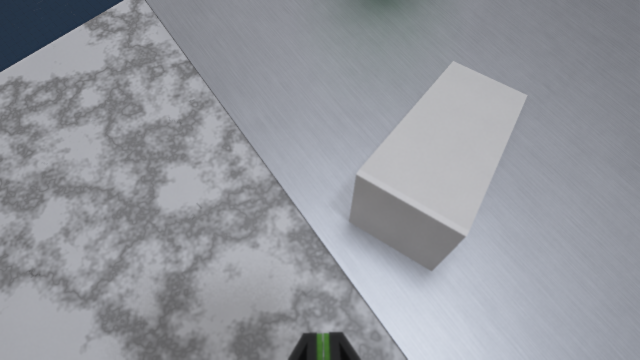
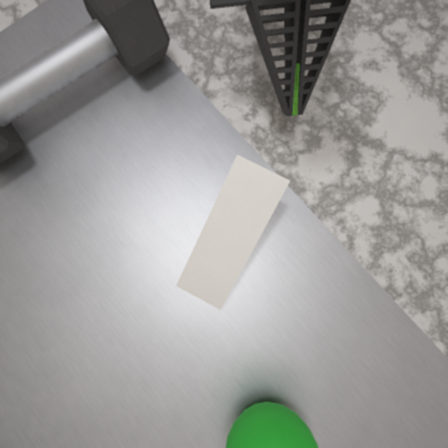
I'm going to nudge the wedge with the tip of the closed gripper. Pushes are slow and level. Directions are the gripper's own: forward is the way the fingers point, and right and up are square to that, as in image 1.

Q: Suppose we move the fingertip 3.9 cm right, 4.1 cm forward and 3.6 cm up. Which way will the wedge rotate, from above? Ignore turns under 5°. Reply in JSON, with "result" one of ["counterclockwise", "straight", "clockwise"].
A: {"result": "straight"}
